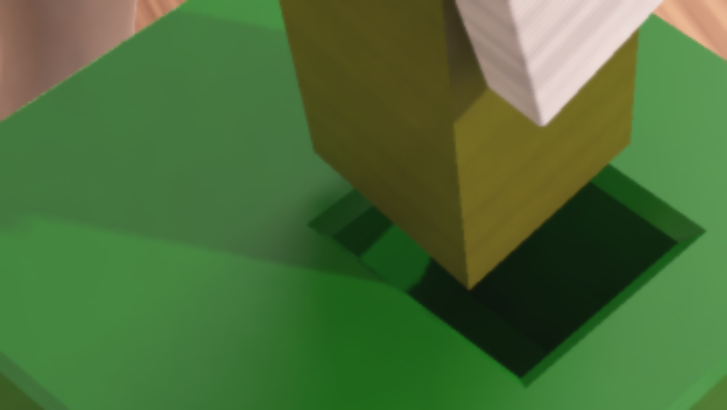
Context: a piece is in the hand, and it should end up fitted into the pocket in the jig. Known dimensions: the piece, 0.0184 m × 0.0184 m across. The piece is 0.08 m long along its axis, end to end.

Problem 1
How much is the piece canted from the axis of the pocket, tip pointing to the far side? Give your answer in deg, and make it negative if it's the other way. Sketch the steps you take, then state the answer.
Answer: Tip at (471, 151)
10 mm back along its center line: (465, 83)
If it were straight, that would be at (485, 59)
The difference has a component of 23.1 px to the near side
At about 9.04 px/mm, that's 23.1 / 9.04 = 2.6 mm
Its back end leans asin(2.6 / 10) = 15° that way, so its tip points to the far side
Answer: 15

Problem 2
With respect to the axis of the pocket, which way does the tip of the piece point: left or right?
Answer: right

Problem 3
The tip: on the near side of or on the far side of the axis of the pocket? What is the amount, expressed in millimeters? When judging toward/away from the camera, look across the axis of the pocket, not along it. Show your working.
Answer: Tip at (471, 151), pocket at (508, 227)
Gap along the axis ≈ 4.2 mm
Pushed straight in, it lands at (465, 187)
Its miss has a component of 33.1 px to the far side
Scale that way ≈ 8.82 px/mm
Offset = 33.1 / 8.82 = 3.8 mm
Answer: far side, 3.8 mm

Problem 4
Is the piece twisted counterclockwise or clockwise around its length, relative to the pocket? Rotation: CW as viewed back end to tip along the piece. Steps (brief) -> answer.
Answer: Across its tip, its midline runs from (396, 218) to (544, 85)
Matched to the pocket, that would run from (401, 222) to (539, 81)
So it's rolled about 4° clockwise
Answer: clockwise

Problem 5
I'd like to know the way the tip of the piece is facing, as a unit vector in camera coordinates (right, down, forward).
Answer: [0.10, 0.32, 0.94]

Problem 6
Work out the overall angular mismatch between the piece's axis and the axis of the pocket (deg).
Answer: 16 deg
